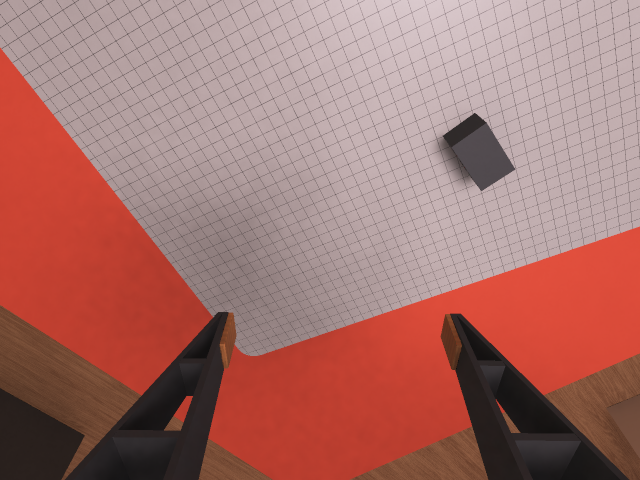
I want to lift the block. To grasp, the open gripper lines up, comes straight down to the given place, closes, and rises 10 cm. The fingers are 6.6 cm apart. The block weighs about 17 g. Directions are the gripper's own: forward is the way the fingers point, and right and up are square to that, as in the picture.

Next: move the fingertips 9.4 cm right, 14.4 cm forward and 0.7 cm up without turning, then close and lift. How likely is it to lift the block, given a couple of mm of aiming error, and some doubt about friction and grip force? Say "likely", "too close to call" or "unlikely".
likely

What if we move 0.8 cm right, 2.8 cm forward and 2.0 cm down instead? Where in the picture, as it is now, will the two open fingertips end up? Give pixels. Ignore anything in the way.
(273, 312) and (437, 313)

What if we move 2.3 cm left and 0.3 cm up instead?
(162, 315) and (372, 316)

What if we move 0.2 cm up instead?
(234, 320) and (443, 322)

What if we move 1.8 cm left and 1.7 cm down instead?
(188, 360) and (382, 361)
